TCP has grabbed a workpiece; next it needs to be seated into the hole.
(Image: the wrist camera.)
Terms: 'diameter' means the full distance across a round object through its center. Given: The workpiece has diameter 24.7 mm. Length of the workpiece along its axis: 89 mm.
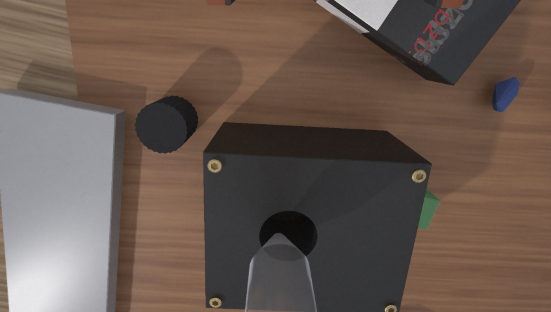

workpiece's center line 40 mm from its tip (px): (280, 302)
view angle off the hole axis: 33°
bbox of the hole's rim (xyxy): [259, 210, 317, 261]
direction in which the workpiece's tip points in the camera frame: [-0.01, -0.33, 0.94]
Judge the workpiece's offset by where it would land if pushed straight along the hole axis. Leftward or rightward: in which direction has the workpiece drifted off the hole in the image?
Leftward
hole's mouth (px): (288, 236)
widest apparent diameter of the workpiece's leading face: 13 px
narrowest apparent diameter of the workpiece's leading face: 11 px
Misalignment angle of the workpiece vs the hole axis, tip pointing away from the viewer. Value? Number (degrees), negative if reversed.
-1
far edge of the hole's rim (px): (289, 261)
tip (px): (278, 238)
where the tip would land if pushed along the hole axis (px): (278, 236)
